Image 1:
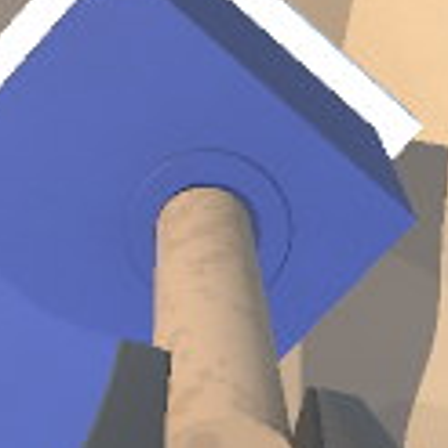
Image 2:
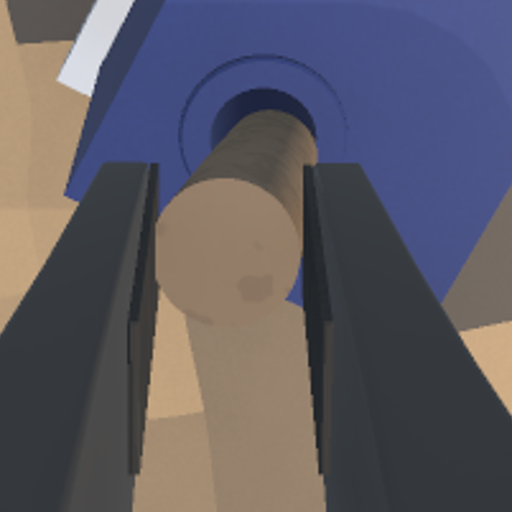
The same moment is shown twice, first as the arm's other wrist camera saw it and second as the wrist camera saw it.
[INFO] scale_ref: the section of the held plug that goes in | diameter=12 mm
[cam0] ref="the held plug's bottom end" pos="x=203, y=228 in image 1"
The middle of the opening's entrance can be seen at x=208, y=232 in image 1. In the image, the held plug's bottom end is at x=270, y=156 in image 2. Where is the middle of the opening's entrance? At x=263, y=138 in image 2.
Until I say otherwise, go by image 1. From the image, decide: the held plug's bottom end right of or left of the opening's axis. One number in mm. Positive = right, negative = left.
-1
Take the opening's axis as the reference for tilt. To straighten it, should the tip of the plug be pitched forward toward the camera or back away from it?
The tip should be pitched back away from the camera.
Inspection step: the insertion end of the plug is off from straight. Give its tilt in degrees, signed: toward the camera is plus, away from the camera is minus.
12°
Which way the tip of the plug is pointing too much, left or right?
It points too much to the left.
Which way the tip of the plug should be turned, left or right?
It should be turned to the right.
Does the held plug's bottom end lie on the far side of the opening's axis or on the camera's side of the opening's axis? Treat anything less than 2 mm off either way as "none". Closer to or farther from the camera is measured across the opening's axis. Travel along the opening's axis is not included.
none
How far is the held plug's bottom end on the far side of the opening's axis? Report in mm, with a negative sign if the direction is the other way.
-1
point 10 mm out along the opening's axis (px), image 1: x=207, y=258
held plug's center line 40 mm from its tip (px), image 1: x=222, y=437
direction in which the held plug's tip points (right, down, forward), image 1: [-0.07, -0.43, 0.90]
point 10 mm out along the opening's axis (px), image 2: x=264, y=171
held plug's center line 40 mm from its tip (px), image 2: x=232, y=238
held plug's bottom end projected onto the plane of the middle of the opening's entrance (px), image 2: x=270, y=148
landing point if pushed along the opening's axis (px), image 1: x=204, y=222
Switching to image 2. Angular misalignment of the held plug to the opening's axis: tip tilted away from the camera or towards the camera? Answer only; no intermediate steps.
away
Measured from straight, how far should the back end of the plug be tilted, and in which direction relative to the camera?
11°, away from the camera
